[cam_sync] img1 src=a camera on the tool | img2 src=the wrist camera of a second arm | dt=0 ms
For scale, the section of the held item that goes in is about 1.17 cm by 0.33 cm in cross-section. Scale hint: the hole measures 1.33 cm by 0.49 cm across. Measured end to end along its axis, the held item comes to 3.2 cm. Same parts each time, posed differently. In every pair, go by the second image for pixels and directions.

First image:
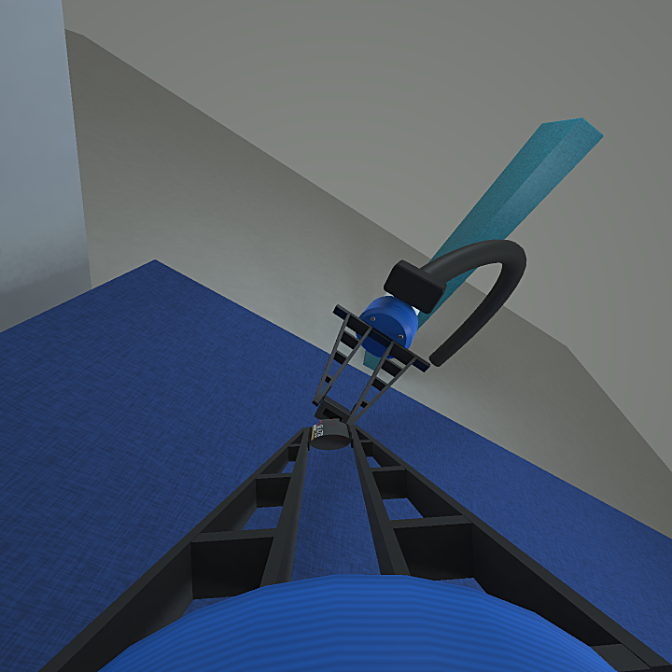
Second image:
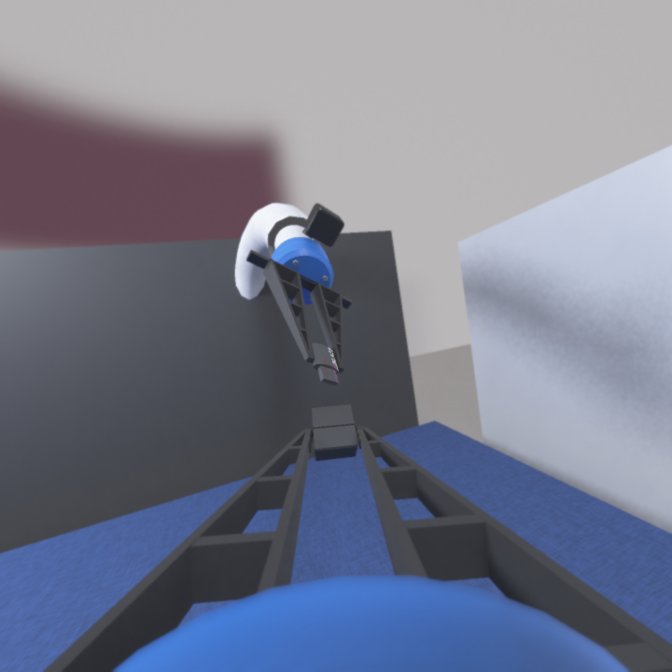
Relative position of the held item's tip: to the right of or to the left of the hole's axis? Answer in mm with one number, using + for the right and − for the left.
1.6
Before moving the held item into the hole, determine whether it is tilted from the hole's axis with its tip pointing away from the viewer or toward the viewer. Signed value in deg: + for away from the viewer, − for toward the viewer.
-2.6
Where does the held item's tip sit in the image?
(329, 382)

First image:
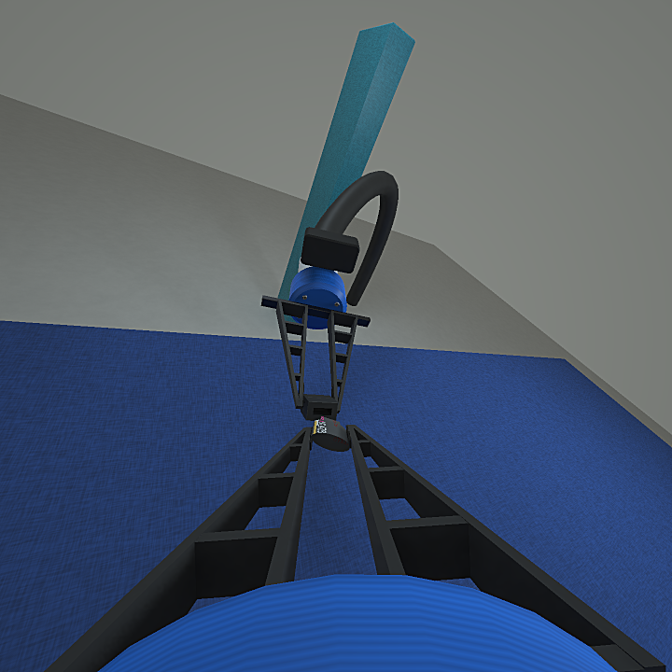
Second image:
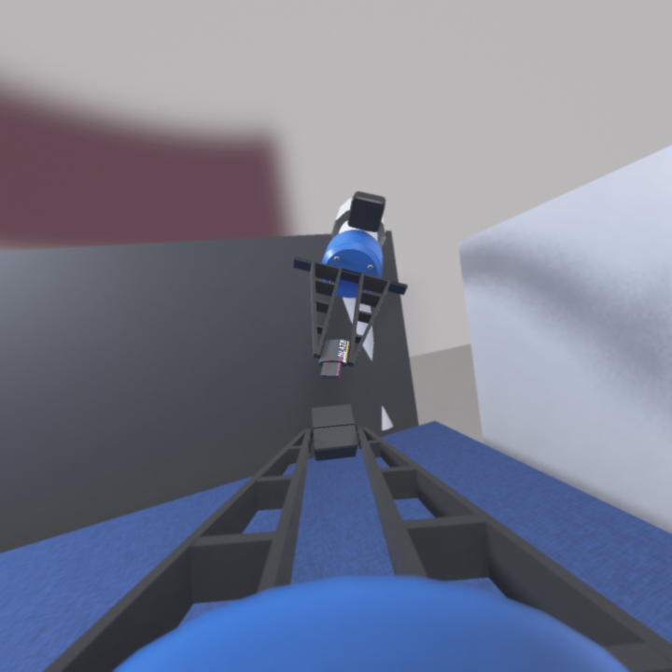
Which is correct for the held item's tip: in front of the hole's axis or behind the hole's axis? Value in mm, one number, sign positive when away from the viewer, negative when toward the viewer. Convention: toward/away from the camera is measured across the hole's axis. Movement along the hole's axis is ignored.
-0.6
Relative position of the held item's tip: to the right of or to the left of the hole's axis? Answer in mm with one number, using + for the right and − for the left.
2.0
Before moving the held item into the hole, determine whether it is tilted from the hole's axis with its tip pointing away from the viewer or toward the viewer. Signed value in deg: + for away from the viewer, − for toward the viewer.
-2.3
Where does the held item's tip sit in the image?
(329, 377)
